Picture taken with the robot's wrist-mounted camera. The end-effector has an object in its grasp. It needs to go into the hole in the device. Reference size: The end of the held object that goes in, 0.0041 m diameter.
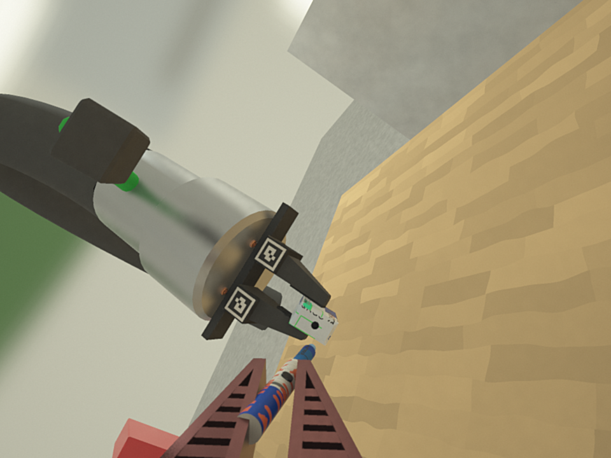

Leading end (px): (311, 348)
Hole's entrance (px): (315, 325)
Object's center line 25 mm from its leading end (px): (294, 369)
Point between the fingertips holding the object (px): (281, 374)
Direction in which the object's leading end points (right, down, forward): [0.27, -0.01, 0.96]
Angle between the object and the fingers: 20°
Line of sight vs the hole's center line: 13°
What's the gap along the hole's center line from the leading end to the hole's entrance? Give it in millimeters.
Hard to tell from nearly end-on: about 22 to 42 mm. A side view would help.
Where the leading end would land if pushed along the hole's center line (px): (312, 333)
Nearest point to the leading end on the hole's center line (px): (314, 338)
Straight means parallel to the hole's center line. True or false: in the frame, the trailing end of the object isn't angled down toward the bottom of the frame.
False
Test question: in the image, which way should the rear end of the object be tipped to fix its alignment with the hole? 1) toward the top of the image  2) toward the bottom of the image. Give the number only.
1
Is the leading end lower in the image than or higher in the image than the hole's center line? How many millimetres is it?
4 mm lower
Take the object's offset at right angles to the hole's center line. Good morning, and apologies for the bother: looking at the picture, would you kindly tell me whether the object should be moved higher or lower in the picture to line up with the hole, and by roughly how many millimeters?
Higher, by 4 mm
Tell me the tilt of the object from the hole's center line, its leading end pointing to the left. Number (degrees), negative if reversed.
-15
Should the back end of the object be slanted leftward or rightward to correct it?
It should be slanted rightward.
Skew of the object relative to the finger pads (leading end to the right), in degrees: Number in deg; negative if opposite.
15
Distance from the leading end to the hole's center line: 4 mm
